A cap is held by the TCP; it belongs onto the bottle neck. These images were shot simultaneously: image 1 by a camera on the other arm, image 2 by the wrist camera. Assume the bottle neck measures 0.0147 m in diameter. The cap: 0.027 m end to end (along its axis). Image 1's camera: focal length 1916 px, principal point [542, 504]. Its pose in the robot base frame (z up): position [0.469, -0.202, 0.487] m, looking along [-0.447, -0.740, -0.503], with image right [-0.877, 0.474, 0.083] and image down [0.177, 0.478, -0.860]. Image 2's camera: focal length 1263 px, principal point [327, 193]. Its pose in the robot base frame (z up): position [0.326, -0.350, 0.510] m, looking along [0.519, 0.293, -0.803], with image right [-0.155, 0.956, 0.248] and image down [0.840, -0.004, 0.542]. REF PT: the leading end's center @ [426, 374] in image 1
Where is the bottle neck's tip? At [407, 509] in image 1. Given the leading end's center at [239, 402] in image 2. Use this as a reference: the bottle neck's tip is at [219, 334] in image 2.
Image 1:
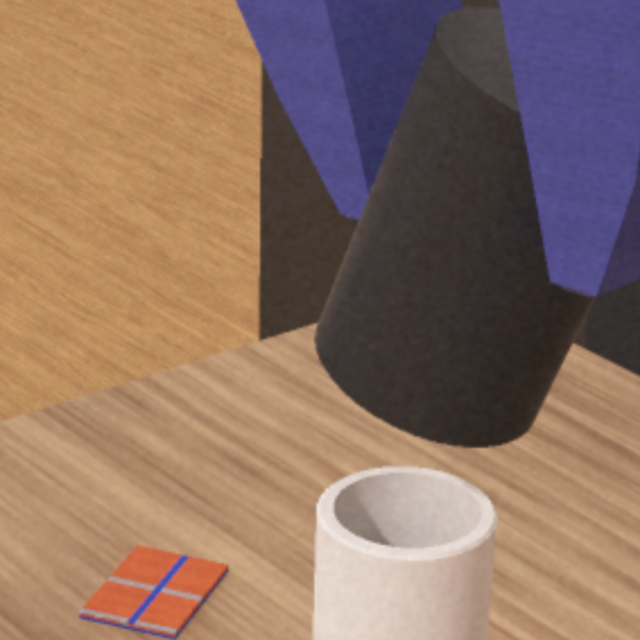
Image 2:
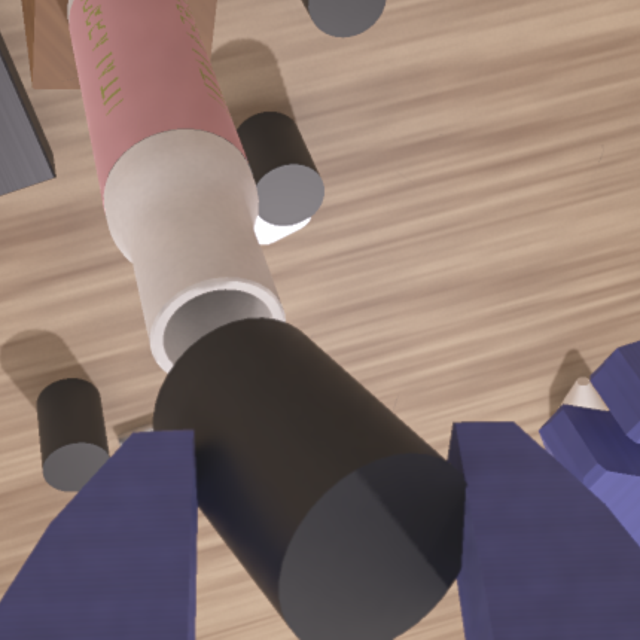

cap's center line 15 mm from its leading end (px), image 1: [496, 215]
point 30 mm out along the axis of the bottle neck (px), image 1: [427, 157]
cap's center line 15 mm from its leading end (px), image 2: [311, 480]
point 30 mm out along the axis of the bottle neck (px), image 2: [280, 551]
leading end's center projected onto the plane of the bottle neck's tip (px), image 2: [218, 326]
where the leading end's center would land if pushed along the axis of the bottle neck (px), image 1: [418, 505]
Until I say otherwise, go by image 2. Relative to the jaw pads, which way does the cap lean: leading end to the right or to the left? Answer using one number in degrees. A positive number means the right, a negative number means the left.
-25
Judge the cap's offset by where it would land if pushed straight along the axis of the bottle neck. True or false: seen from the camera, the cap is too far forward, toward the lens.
True
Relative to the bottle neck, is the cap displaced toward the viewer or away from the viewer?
Toward the viewer
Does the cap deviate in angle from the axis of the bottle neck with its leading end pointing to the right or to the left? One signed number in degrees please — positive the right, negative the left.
-16
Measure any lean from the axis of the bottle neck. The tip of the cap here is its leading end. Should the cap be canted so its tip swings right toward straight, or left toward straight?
Right
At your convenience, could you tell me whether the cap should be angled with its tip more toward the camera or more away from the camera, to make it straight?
Toward
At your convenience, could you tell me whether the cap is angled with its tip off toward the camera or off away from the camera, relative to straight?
Away
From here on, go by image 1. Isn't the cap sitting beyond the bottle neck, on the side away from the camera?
Yes
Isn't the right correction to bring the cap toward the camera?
Yes
